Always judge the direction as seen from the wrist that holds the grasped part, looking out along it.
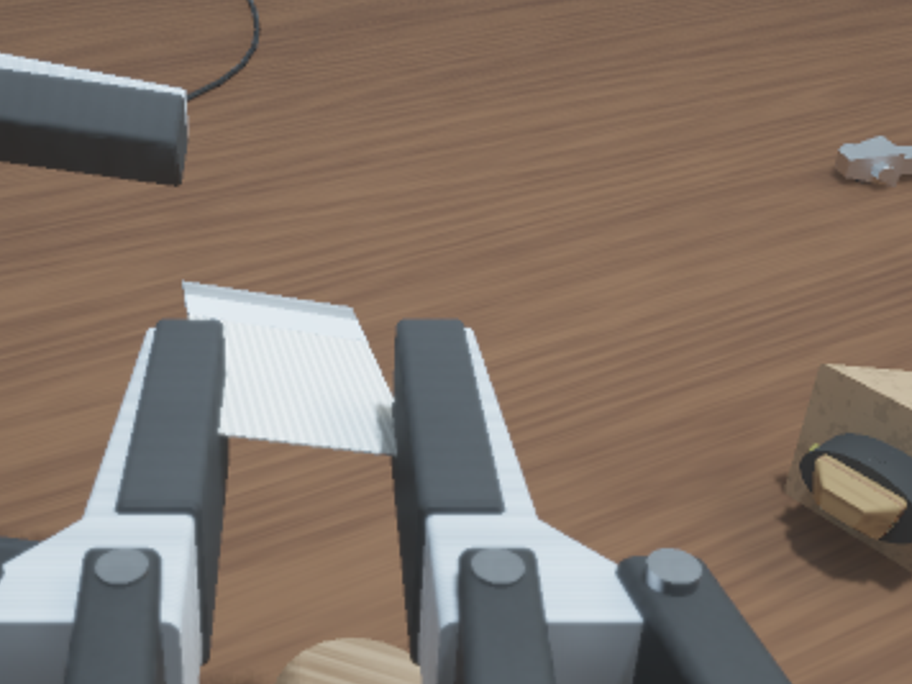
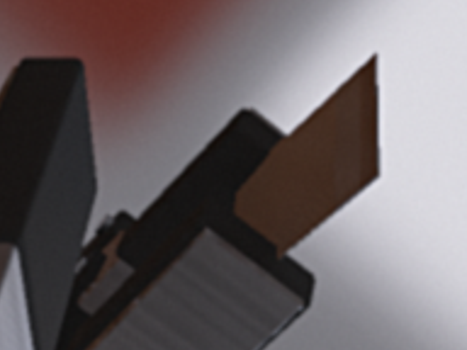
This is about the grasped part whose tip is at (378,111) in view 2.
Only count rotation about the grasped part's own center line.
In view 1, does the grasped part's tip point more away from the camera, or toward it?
Away
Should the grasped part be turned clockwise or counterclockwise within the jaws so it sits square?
Counterclockwise
